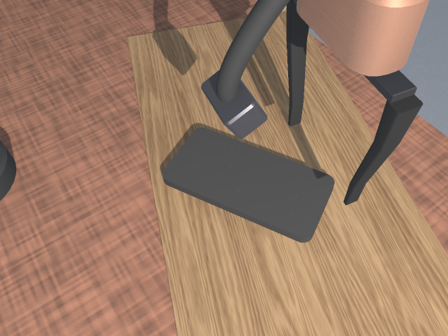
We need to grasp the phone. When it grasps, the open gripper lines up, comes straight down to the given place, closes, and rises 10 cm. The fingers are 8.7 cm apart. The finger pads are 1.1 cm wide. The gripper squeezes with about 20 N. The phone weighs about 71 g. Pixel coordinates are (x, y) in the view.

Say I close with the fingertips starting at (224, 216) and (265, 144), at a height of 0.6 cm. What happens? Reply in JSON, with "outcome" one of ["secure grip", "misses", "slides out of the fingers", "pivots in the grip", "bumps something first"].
{"outcome": "secure grip"}
